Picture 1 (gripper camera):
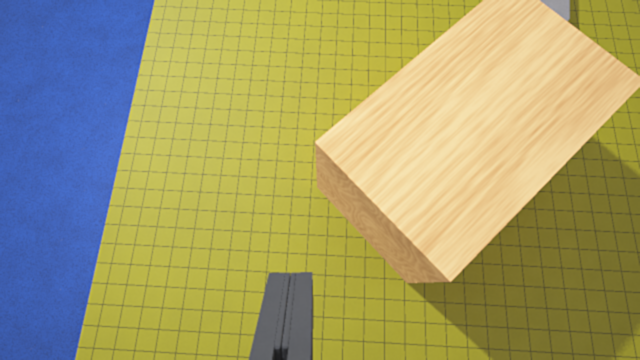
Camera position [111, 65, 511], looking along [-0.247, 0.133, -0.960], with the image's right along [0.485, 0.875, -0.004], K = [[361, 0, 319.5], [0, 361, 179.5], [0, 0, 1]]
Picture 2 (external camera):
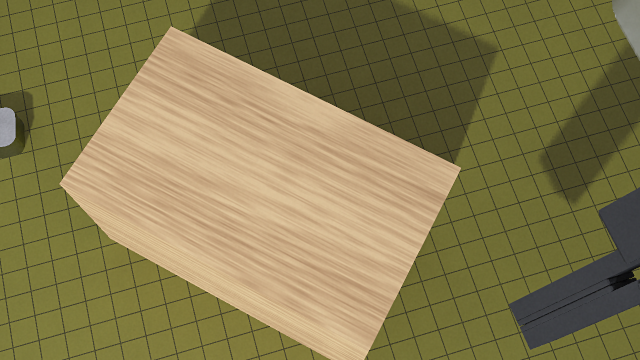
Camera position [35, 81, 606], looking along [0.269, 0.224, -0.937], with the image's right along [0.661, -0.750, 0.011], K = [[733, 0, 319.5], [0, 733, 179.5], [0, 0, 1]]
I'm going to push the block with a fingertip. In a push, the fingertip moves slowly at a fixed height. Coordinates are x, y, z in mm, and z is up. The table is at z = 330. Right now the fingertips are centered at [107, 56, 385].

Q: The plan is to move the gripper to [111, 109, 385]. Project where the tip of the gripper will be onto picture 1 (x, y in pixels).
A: [430, 224]

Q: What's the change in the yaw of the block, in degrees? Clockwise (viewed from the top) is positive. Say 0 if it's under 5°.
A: -9

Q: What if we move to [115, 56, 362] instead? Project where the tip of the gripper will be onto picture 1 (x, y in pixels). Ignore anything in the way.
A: [305, 307]

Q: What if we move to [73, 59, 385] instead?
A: [254, 198]

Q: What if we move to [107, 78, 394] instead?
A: [349, 255]

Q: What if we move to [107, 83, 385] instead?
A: [360, 250]
